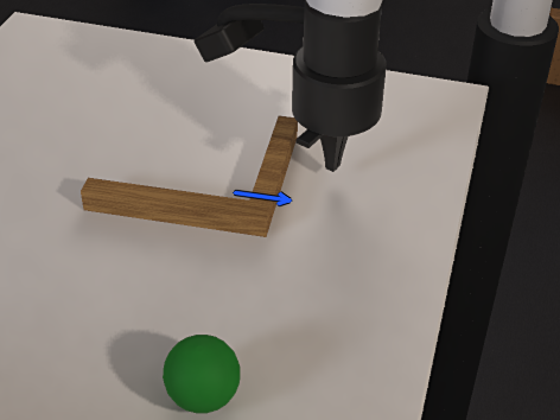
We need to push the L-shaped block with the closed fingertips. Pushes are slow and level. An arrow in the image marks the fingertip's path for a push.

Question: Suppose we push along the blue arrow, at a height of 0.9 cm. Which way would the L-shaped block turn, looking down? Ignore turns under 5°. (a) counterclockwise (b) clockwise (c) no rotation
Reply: c

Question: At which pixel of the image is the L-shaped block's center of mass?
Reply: (219, 188)

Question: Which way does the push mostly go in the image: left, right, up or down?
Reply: right

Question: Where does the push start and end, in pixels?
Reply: From (235, 192) to (288, 200)
